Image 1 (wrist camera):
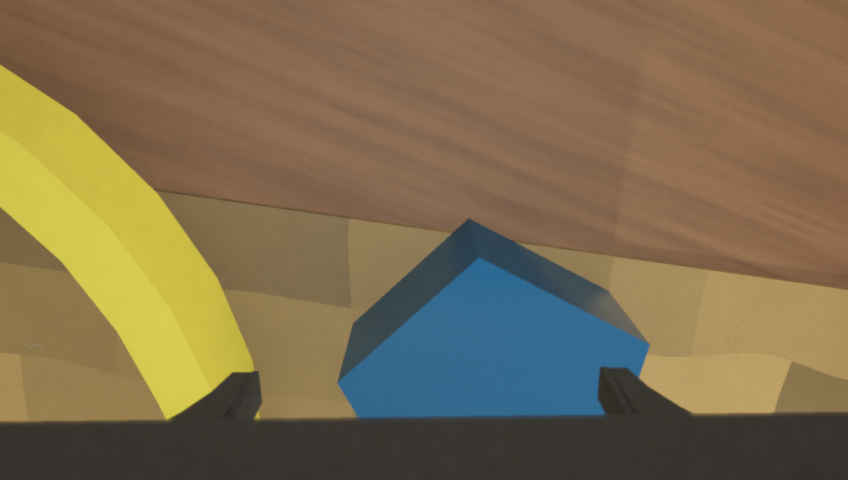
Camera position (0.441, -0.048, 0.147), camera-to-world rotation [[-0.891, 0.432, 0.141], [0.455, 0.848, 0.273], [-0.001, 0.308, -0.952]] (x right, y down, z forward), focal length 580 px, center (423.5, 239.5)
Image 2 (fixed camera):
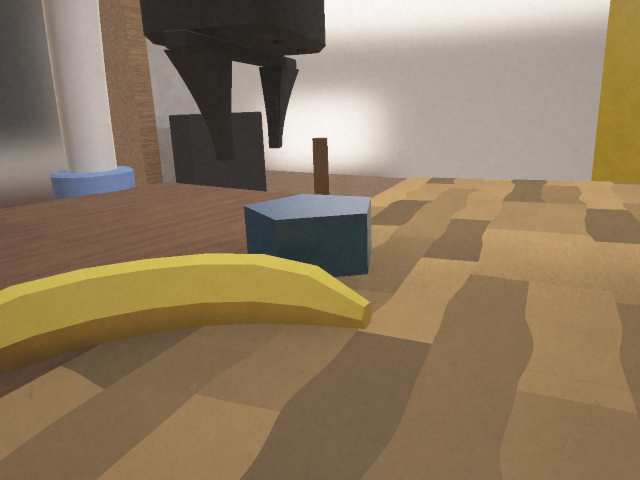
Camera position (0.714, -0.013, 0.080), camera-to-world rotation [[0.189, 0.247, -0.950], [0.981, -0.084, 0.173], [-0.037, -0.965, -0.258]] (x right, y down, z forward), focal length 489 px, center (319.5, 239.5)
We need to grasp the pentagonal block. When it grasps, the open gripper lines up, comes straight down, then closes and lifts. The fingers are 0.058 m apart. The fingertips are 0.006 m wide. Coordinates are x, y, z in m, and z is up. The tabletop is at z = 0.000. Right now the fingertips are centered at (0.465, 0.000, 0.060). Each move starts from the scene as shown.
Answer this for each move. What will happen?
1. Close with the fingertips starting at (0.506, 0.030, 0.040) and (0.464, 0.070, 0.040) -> The fingers miss it, and close on air.
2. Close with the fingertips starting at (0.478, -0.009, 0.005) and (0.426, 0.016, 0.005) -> It slips out as the fingers close.
